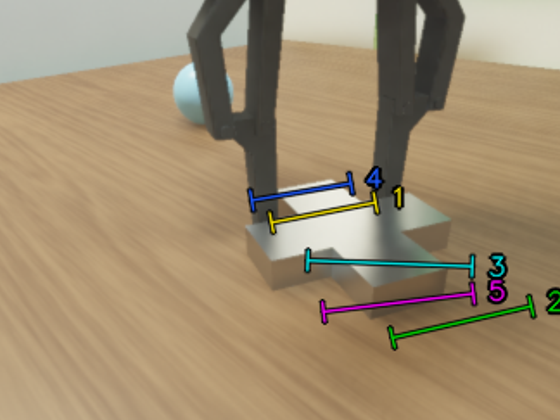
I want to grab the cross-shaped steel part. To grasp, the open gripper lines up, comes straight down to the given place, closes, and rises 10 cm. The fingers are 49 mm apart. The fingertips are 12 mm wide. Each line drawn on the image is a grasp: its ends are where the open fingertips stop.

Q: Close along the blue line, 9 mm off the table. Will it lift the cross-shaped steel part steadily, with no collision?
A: Yes.
